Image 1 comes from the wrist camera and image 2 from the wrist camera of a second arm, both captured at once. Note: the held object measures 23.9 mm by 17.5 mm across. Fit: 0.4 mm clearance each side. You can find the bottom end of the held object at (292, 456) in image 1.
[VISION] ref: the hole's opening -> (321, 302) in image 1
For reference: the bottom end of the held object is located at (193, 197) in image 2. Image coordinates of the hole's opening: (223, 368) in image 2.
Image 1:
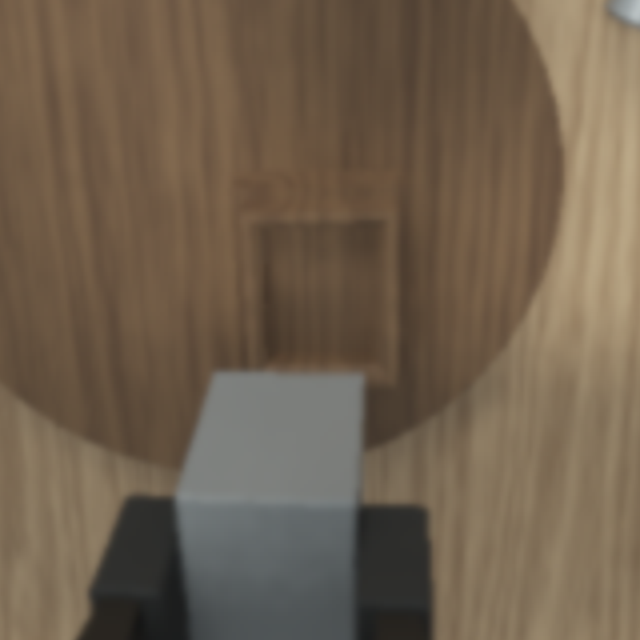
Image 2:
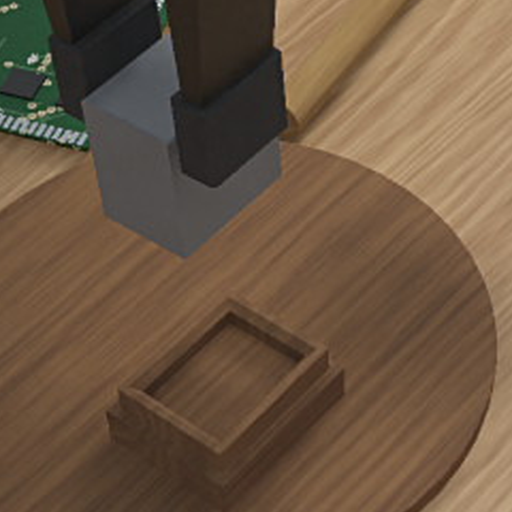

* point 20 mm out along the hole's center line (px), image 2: (216, 293)
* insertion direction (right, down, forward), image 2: [0.05, 0.60, 0.80]
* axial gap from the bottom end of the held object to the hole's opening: 41.4 mm
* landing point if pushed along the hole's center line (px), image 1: (303, 303)
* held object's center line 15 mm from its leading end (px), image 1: (279, 538)
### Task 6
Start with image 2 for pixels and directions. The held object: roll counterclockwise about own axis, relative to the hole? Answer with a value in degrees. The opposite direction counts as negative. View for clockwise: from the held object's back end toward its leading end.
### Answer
0
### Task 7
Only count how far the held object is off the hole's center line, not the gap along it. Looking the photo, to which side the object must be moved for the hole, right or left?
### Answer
Right
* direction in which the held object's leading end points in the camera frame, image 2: [0.08, 0.62, 0.78]
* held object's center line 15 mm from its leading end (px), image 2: (183, 125)
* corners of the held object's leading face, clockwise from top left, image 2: (104, 217), (201, 136), (282, 176), (185, 261)
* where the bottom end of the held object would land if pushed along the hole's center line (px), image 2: (211, 362)
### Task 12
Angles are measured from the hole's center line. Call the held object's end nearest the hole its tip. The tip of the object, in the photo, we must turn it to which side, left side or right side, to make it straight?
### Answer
left
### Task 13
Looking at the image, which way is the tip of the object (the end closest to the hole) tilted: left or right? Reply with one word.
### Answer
right
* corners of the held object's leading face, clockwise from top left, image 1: (215, 369), (363, 373), (364, 538), (226, 532)
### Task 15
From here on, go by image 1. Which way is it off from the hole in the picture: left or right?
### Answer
Left
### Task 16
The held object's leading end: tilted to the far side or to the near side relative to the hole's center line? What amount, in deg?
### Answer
0°
